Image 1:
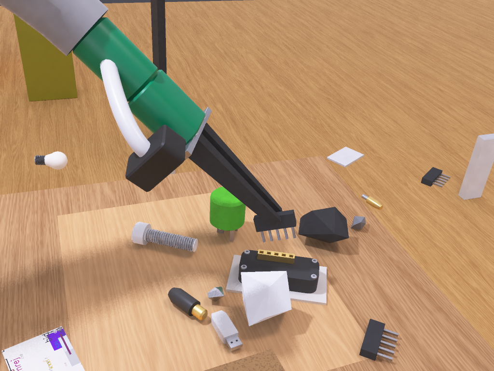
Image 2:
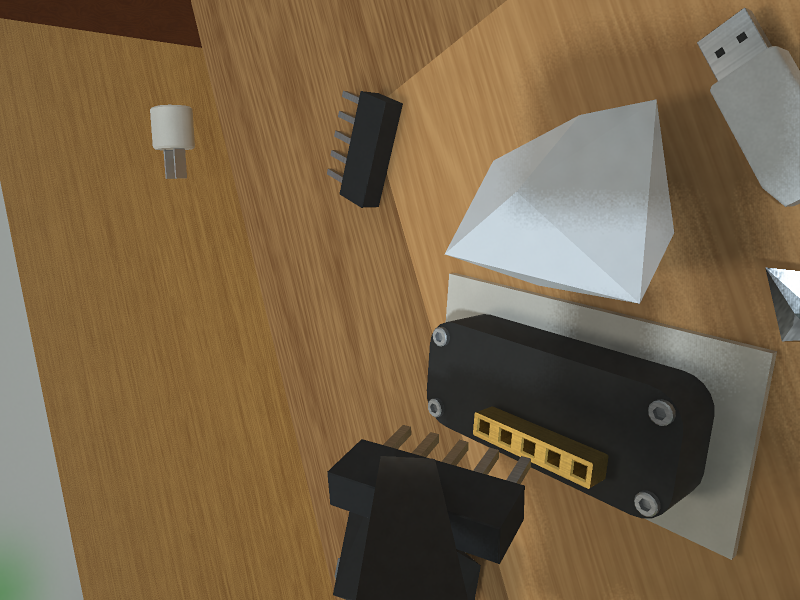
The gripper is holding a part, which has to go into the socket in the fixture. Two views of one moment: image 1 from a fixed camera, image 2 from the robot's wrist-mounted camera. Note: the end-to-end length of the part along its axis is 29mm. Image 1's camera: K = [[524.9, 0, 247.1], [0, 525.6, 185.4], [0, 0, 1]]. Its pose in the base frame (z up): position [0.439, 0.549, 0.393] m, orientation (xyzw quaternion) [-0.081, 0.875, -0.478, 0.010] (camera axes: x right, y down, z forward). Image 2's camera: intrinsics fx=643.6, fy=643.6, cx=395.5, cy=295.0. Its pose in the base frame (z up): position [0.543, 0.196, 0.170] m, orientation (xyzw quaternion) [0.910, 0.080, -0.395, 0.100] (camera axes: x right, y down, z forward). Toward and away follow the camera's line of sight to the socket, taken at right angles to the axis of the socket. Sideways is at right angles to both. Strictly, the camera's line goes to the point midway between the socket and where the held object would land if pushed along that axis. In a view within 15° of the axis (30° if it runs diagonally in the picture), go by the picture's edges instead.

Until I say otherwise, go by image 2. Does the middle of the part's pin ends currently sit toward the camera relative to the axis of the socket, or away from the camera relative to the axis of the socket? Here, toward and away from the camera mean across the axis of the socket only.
toward

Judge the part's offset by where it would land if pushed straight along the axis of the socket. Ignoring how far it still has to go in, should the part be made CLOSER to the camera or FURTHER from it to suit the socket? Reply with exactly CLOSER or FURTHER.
FURTHER

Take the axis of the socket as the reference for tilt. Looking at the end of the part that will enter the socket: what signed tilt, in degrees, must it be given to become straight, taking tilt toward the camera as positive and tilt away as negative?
8.6°

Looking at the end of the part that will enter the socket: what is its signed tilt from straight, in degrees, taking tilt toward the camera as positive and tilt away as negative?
-8.6°

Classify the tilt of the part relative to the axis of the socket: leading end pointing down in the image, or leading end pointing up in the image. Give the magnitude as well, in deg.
up, 18.3°

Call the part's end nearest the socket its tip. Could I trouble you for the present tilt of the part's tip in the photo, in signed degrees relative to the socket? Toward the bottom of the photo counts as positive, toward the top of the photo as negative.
-18.3°
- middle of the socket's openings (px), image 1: x=276, y=253
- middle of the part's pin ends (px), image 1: x=279, y=239
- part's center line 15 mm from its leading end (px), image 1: x=276, y=226
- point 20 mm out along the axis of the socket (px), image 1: x=278, y=239
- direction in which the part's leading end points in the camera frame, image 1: [0.23, 0.91, 0.36]
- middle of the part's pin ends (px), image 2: x=463, y=444
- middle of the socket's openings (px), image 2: x=528, y=447
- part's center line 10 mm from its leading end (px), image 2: x=446, y=466
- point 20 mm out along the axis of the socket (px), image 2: x=481, y=469
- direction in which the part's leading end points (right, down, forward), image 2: [0.49, -0.32, 0.81]
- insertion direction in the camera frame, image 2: [0.73, -0.12, 0.67]
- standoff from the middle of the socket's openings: 26 mm
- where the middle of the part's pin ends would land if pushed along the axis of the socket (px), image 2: x=526, y=419
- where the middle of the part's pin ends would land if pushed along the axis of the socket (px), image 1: x=277, y=258

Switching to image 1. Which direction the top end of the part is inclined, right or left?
It is inclined to the left.

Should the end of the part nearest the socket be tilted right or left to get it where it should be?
left

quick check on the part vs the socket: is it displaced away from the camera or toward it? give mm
toward the camera, 8 mm

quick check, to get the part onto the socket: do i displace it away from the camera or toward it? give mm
away from the camera, 8 mm
